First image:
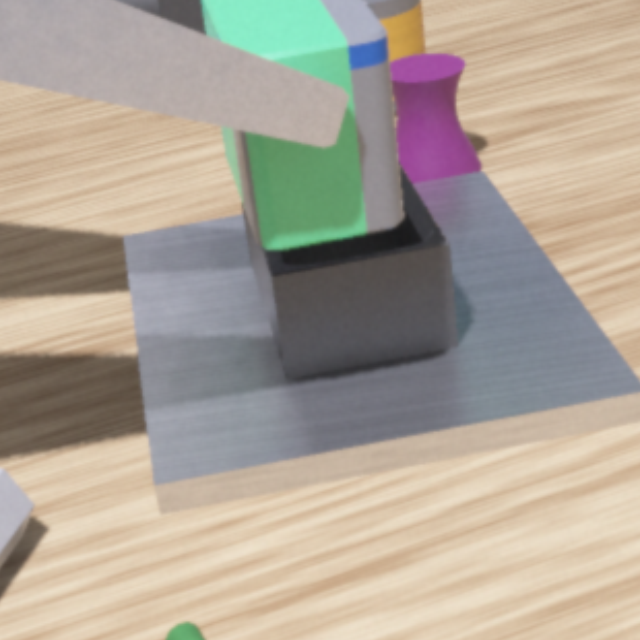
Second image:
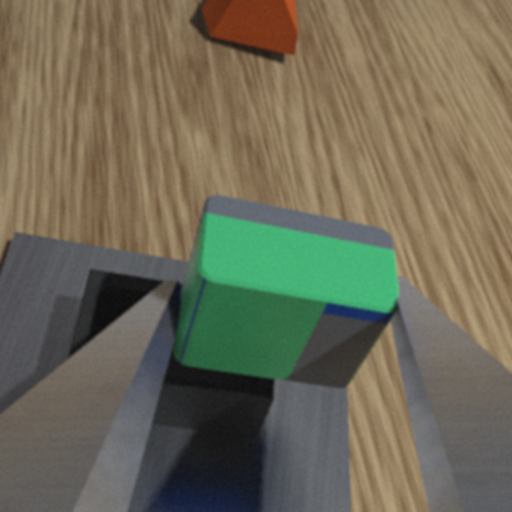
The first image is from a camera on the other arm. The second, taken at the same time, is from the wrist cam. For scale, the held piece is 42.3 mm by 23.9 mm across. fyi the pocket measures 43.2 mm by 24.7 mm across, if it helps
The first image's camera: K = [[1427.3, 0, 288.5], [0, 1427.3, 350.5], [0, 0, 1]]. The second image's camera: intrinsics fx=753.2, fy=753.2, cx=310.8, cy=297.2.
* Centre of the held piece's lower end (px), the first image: [309, 187]
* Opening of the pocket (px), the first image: [334, 203]
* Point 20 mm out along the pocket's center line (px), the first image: [322, 101]
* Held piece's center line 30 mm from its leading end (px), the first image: [288, 16]
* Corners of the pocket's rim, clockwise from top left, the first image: [254, 173], [376, 151], [426, 238], [286, 263]
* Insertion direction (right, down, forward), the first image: [0.13, 0.86, 0.49]
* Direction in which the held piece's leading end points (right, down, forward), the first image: [0.12, 0.85, 0.52]
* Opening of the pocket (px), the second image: [179, 331]
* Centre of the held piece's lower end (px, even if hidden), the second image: [265, 336]
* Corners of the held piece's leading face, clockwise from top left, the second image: [184, 285], [344, 313], [348, 388], [175, 363]
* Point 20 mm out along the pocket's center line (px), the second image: [190, 281]
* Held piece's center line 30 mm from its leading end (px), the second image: [300, 256]
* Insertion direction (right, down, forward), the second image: [-0.25, 0.60, 0.75]
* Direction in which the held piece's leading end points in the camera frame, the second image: [-0.29, 0.60, 0.75]
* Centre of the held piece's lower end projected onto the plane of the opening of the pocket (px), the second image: [255, 364]
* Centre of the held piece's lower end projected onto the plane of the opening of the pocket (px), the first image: [318, 253]
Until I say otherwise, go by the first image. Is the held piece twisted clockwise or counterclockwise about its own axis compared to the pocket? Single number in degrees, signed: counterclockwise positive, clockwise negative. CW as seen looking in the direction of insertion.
1.2
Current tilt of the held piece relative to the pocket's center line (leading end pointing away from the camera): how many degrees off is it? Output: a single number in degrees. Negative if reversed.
2.2
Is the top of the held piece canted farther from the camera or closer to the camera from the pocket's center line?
Closer
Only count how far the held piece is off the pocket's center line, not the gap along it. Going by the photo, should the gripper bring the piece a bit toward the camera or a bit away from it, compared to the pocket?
A bit away from the camera, 20 mm.
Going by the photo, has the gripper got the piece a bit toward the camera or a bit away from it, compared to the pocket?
A bit toward the camera, 20 mm.
